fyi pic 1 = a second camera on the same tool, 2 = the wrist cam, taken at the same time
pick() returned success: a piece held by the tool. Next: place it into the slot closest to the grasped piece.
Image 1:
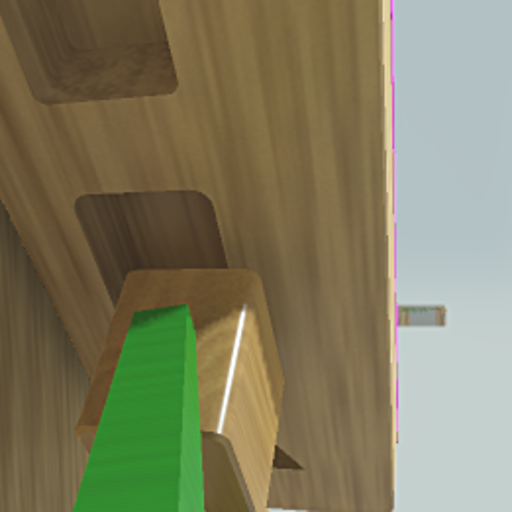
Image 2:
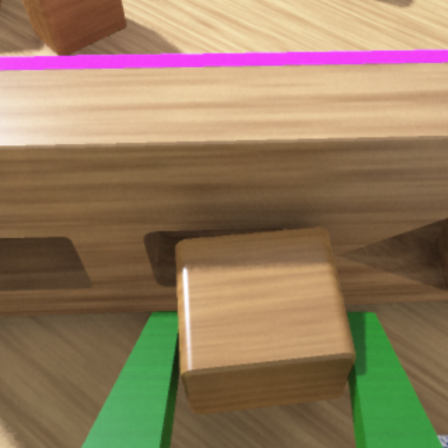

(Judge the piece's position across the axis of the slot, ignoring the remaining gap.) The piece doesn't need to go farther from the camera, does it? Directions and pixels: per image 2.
Yes, it does.

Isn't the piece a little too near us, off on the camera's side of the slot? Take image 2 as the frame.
Yes

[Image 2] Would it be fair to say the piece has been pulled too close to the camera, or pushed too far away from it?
pulled

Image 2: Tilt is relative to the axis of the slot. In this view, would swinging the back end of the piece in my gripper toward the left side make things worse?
No

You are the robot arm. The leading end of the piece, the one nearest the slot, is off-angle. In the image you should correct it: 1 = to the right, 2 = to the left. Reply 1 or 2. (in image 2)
1

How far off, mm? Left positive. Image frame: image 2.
-9.1 mm
